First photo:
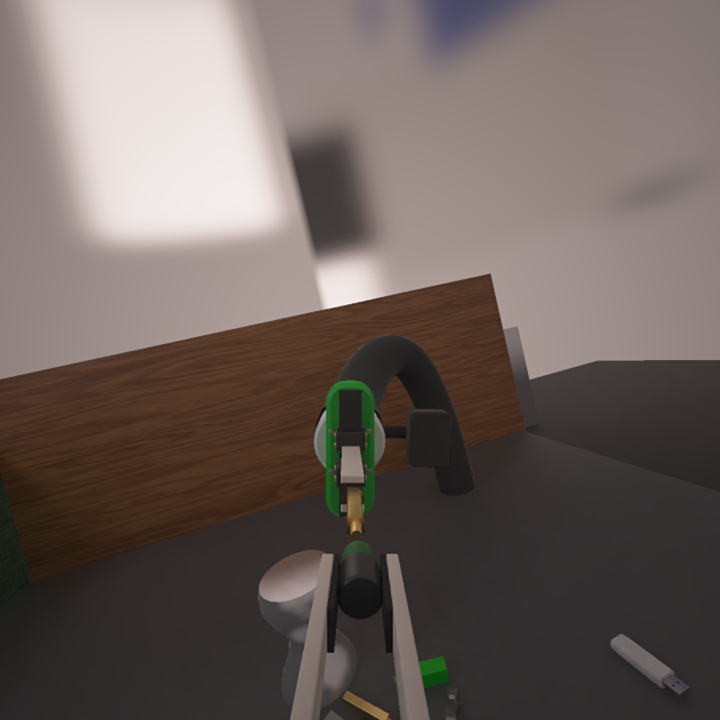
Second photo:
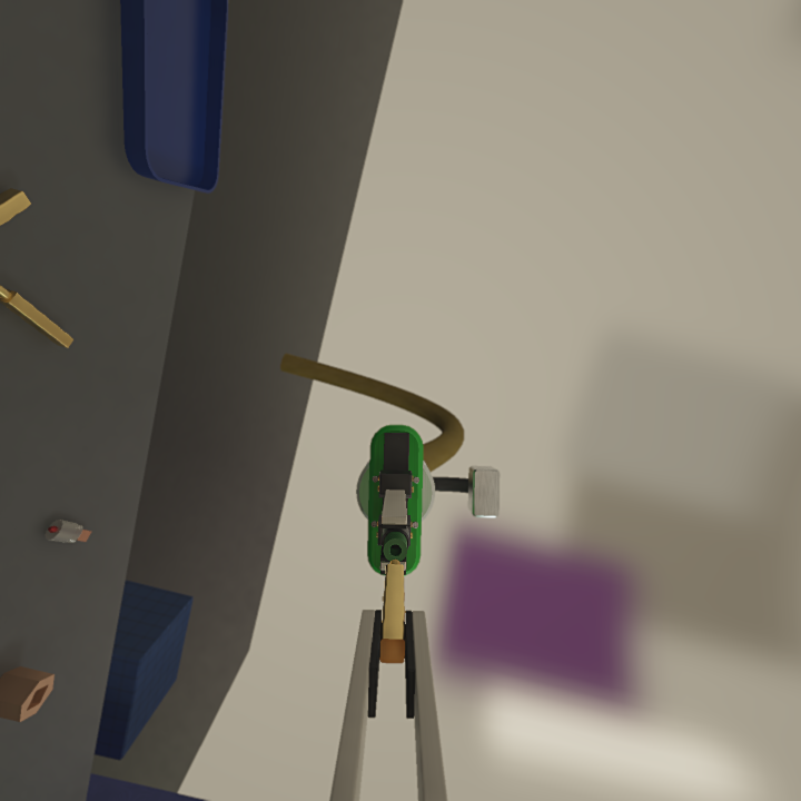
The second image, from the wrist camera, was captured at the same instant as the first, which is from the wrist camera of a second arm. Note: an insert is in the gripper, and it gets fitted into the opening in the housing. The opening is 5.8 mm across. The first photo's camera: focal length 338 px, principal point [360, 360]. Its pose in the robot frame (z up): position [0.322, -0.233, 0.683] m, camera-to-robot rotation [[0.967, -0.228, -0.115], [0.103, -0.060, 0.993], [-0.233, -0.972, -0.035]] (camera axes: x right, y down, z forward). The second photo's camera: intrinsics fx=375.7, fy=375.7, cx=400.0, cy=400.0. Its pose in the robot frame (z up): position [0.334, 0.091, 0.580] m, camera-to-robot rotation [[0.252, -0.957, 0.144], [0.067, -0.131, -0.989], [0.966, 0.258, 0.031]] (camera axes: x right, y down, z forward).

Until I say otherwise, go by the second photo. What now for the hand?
It's lined up and straight, so slide it straight in.
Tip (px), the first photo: [356, 535]
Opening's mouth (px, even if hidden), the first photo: [358, 555]
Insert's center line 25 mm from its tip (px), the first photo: [354, 510]
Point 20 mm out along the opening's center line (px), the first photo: [356, 530]
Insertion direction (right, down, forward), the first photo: [0.04, 0.00, -1.00]
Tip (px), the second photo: [395, 564]
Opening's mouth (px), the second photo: [395, 550]
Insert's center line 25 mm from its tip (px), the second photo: [394, 593]
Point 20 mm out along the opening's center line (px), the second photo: [394, 568]
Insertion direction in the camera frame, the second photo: [0.00, -0.01, 1.00]
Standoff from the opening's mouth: 15.2 mm
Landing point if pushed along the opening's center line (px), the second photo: [395, 550]
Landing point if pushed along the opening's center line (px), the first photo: [357, 555]
